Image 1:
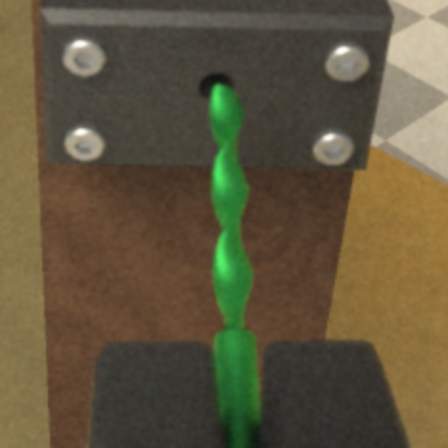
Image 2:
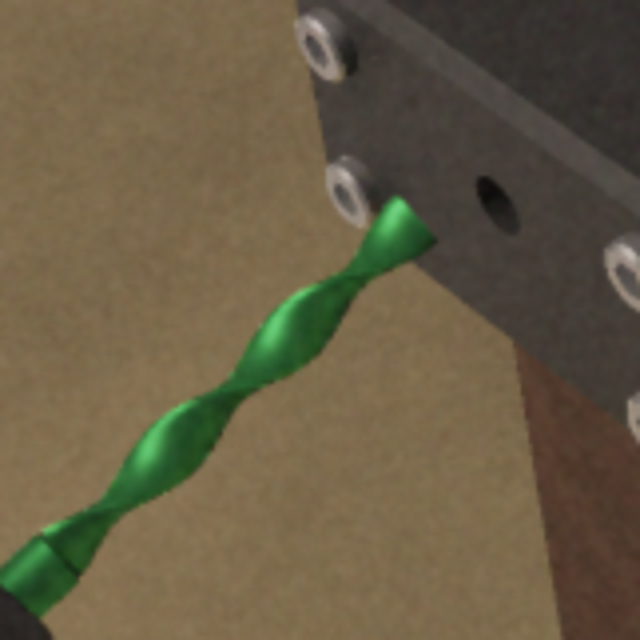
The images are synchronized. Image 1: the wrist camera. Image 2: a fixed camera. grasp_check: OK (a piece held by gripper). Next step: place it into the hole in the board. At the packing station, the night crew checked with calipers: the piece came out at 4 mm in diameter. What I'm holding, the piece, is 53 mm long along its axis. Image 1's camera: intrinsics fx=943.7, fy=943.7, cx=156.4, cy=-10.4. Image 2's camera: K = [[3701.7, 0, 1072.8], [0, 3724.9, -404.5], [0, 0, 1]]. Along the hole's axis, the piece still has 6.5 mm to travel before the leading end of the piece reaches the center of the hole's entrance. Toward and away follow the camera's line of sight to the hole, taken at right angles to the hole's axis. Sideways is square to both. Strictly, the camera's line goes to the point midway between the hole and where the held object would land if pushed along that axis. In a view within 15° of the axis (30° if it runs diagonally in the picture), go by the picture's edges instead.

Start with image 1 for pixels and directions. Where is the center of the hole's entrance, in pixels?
(216, 87)
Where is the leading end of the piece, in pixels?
(226, 93)
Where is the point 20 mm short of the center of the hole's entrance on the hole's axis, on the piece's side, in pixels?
(228, 197)
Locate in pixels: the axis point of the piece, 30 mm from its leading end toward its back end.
(235, 343)
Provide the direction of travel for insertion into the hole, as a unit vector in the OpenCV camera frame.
[-0.01, -0.50, 0.86]
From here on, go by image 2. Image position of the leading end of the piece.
(416, 219)
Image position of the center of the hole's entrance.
(497, 205)
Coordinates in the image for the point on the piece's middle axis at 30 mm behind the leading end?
(50, 565)
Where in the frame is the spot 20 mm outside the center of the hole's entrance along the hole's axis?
(247, 373)
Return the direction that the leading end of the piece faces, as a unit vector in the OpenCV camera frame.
[0.67, -0.63, 0.39]
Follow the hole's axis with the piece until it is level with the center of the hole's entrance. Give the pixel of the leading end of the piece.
(496, 166)
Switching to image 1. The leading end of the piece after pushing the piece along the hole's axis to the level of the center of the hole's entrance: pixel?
(222, 62)
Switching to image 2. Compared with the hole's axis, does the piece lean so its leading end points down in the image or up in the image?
Up
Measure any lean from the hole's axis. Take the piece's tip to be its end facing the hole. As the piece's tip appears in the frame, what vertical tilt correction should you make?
Tip tilted down
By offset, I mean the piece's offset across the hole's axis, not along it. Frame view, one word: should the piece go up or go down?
down
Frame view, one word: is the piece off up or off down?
up
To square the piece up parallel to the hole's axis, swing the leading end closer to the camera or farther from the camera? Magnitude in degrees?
Farther, 12.7°
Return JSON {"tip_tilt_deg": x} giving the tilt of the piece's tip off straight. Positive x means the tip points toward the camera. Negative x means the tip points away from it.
{"tip_tilt_deg": 12.7}
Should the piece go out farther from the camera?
Yes
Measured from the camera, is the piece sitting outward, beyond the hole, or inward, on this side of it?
Inward
